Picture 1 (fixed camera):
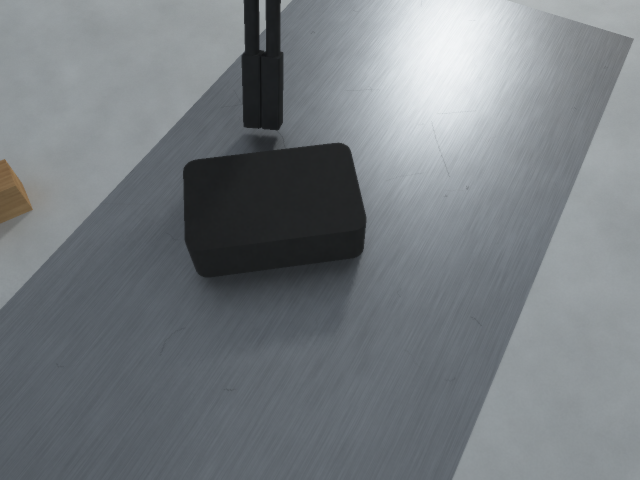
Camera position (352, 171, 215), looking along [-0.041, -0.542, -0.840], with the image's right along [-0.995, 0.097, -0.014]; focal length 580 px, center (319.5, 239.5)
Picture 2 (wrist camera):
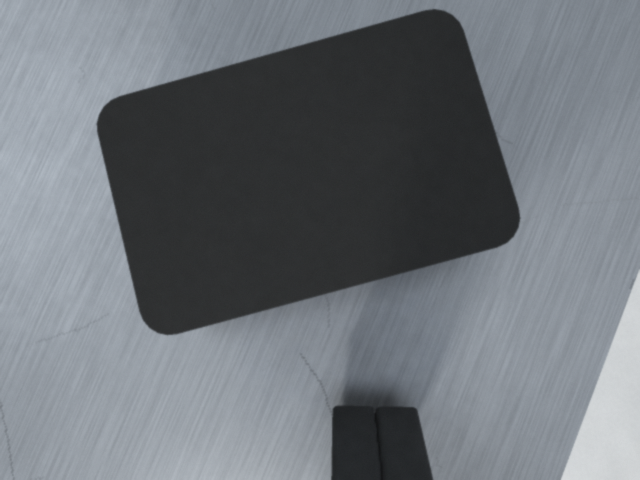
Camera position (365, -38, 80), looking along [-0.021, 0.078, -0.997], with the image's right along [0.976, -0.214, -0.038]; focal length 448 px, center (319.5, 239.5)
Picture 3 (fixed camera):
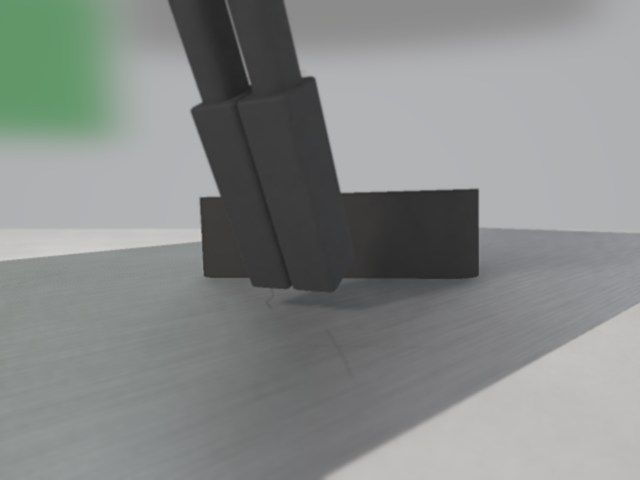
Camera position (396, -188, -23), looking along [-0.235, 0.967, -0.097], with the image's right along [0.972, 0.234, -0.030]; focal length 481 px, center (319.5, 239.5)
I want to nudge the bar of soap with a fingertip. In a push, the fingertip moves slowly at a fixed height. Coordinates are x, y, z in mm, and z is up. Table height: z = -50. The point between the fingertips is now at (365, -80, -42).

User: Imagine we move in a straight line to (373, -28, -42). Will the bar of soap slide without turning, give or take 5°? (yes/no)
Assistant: no
